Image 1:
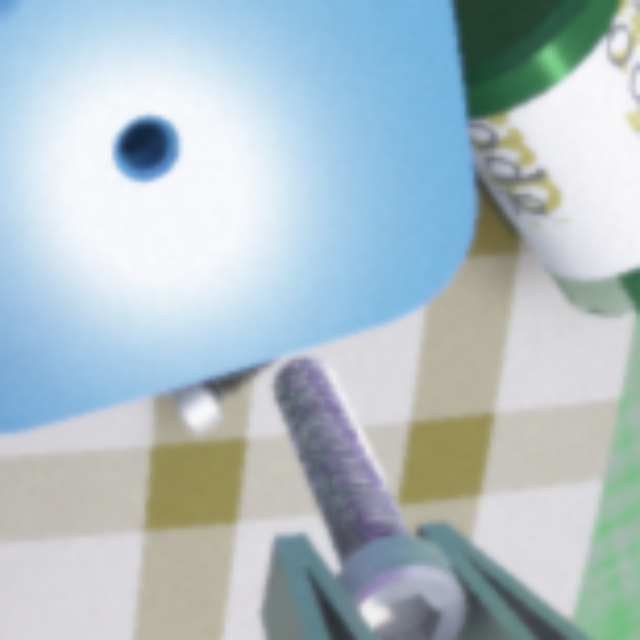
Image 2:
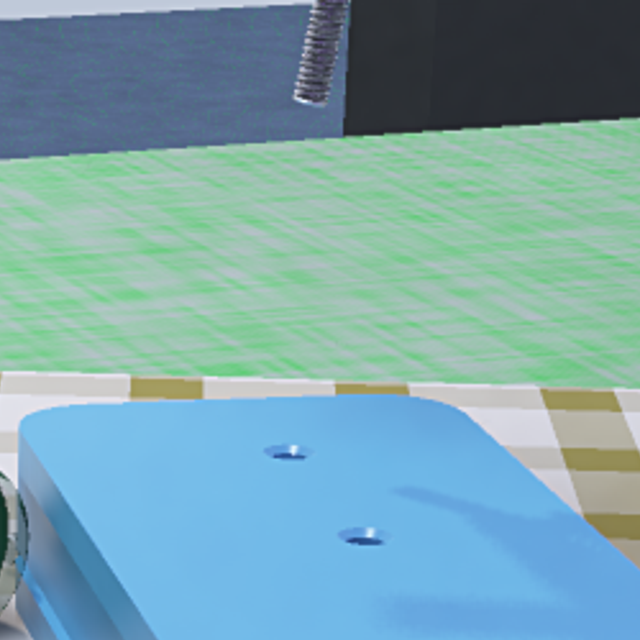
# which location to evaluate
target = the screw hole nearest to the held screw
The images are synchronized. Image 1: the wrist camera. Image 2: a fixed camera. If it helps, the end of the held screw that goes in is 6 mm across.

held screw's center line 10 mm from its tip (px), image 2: (322, 42)
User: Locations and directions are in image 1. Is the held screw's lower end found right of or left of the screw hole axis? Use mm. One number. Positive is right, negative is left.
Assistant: -0.4
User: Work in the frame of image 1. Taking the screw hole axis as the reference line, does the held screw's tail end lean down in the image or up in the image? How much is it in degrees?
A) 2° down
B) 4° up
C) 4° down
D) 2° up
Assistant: D
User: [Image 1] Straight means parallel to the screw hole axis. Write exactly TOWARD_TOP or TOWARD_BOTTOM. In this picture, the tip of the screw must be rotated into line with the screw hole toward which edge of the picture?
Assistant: TOWARD_TOP
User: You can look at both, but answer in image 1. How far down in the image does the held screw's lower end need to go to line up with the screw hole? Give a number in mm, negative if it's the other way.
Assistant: -3.1
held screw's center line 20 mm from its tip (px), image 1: (346, 483)
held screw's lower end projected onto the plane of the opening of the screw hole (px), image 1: (141, 172)
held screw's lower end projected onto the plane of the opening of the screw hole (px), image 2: (291, 447)
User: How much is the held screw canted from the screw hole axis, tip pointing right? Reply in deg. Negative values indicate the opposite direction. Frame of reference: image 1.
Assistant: 9
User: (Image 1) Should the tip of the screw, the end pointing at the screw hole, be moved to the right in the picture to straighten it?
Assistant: No
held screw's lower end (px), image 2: (310, 101)
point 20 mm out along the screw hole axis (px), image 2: (295, 339)
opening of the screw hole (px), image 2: (289, 452)
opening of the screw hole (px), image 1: (146, 148)
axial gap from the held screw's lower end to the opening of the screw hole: 60.1 mm
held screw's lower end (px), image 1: (302, 383)
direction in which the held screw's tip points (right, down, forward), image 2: [-0.15, 0.90, 0.41]
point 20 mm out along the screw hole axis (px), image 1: (191, 203)
